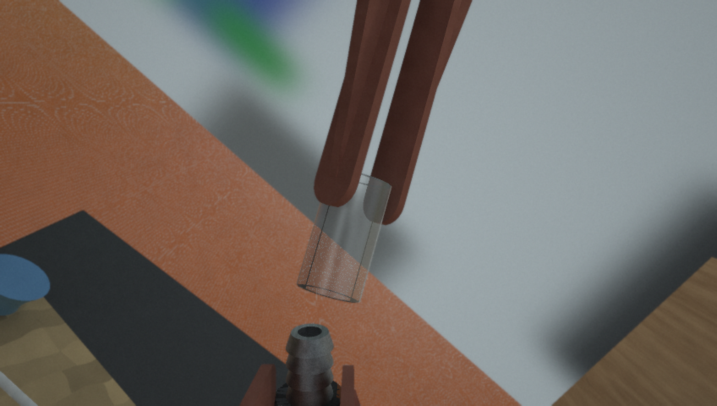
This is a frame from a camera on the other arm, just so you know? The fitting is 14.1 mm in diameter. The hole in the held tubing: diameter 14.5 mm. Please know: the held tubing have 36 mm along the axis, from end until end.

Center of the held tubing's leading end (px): [328, 293]
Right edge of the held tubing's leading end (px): [359, 302]
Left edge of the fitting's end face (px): [290, 332]
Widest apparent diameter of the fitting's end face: 38 px
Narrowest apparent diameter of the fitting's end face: 17 px
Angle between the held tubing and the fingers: 0.0°
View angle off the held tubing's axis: 83.5°
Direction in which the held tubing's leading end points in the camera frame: [-0.27, 0.96, -0.11]
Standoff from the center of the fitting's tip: 9.8 mm
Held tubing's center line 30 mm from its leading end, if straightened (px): [328, 194]
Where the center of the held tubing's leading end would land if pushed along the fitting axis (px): [327, 324]
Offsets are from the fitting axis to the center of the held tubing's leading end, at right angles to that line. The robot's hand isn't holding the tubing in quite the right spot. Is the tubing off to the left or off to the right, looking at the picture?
It's off to the right.
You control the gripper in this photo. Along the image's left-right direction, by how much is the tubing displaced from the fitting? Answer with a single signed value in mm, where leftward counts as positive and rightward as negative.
-5.3 mm
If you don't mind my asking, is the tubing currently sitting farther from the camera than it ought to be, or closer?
farther
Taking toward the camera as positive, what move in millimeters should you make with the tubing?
4.7 mm
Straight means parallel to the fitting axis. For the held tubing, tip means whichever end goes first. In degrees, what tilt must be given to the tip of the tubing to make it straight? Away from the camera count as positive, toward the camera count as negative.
+13.1°
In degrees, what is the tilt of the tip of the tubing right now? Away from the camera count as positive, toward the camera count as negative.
-13.1°
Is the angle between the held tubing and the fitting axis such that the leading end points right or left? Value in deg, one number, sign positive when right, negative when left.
-16.0
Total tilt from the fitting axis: 20.6°
